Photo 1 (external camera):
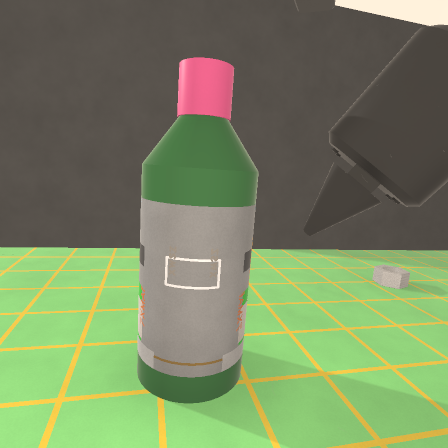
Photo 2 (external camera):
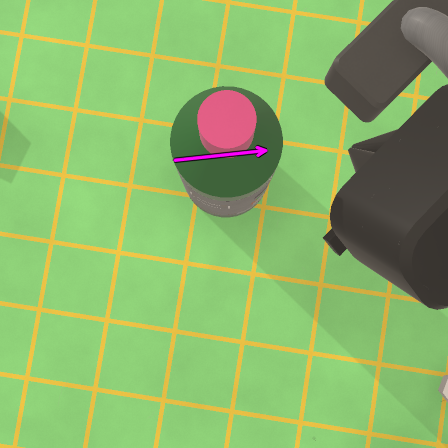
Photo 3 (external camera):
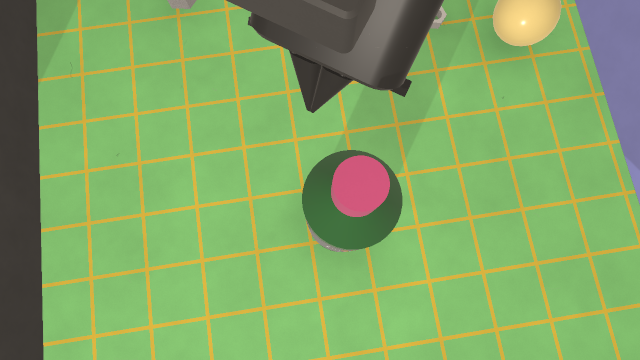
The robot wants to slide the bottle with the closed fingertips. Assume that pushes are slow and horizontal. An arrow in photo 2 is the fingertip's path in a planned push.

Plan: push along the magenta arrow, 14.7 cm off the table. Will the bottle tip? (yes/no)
yes
